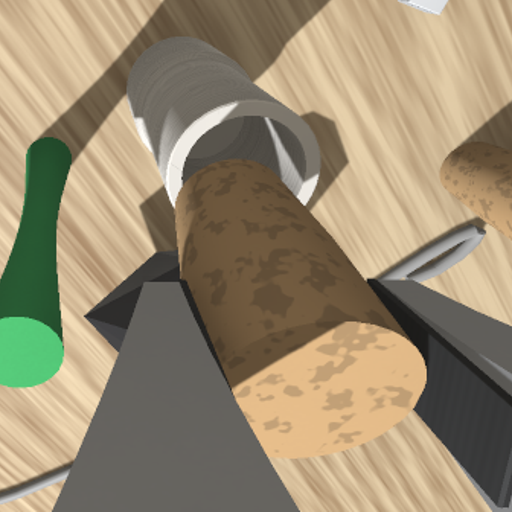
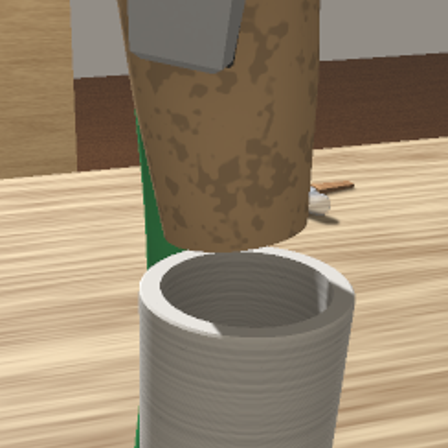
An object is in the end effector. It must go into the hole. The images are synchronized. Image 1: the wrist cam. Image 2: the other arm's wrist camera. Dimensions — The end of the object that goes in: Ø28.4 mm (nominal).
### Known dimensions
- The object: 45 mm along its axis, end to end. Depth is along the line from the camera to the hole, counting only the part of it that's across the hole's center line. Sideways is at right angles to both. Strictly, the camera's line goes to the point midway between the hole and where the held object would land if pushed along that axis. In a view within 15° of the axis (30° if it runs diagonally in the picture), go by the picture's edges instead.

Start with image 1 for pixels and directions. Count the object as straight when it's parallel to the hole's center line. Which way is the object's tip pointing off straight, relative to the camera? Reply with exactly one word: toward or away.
toward
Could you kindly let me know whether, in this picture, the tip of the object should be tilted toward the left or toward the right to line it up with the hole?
The tip should be tilted toward the left.
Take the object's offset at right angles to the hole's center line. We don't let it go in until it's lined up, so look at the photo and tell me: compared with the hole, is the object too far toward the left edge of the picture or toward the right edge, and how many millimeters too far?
Toward the left edge, 6.5 mm
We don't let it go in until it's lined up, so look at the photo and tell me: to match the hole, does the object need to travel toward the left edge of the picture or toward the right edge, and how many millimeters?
Toward the right edge, 6.5 mm
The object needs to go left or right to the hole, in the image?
Right
